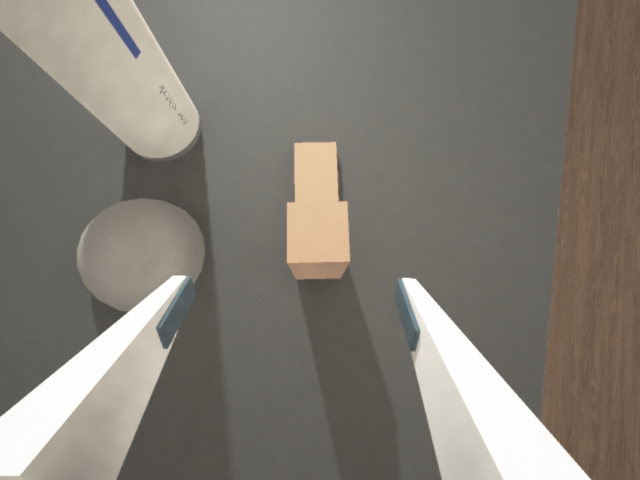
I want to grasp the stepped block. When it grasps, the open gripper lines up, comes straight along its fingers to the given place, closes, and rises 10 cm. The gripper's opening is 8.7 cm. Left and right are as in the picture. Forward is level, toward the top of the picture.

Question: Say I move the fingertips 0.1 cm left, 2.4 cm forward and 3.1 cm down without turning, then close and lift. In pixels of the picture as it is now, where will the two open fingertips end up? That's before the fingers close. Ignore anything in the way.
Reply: (218, 246) and (377, 248)

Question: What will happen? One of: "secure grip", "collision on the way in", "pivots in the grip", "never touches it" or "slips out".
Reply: secure grip
